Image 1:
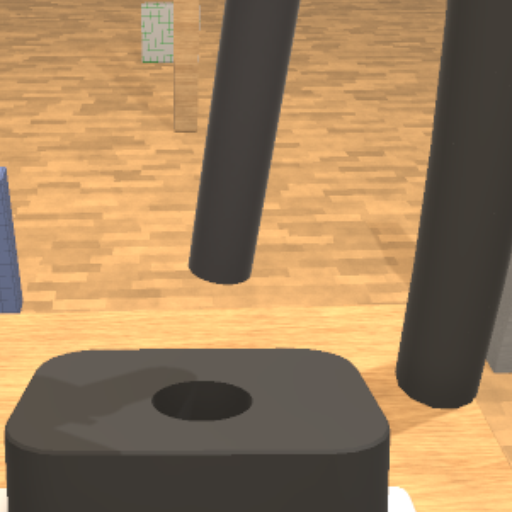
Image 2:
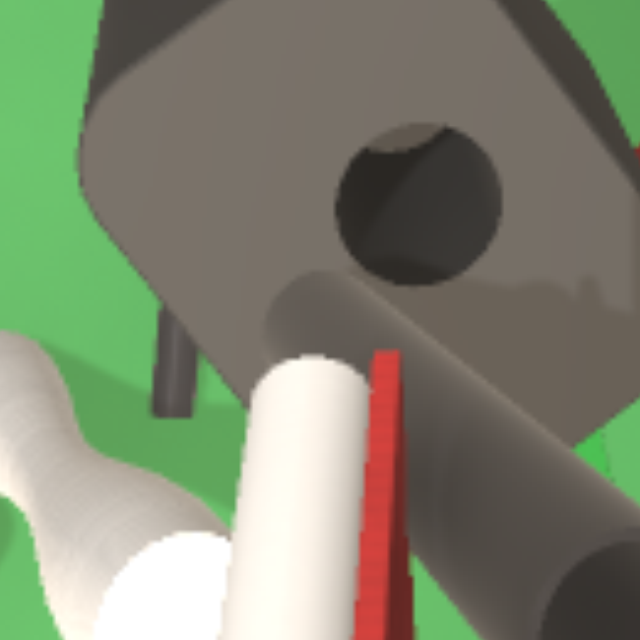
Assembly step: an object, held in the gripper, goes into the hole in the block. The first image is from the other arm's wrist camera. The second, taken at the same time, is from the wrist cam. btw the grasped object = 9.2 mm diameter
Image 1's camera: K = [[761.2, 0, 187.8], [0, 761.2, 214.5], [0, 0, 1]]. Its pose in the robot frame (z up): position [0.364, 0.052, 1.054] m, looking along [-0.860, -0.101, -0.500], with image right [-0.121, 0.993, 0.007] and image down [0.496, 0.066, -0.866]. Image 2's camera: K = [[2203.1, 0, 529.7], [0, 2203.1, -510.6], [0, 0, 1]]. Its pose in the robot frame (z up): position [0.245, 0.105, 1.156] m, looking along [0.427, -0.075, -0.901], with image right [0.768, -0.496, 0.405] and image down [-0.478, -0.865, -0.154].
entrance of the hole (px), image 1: (202, 399)
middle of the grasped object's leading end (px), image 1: (219, 268)
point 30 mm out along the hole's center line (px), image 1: (200, 181)
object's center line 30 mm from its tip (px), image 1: (252, 63)
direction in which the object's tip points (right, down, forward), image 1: [-0.12, 0.90, 0.41]
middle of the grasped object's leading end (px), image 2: (323, 334)
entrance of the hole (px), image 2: (419, 205)
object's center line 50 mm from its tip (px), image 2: (487, 499)
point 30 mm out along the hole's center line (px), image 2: (457, 377)
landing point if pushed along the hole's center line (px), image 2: (314, 244)
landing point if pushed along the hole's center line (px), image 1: (219, 376)

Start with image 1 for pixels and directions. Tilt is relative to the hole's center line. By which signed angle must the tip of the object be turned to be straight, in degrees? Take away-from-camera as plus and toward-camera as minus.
-14.9°

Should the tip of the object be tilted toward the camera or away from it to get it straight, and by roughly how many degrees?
Toward the camera, 14.9°

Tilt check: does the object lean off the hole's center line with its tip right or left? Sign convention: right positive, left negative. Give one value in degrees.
-8.0

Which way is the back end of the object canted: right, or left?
It's canted right.

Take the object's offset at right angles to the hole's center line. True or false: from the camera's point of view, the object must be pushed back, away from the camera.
False

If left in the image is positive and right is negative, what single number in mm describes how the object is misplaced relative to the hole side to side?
-3 mm

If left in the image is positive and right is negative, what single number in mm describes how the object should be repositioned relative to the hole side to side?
+3 mm
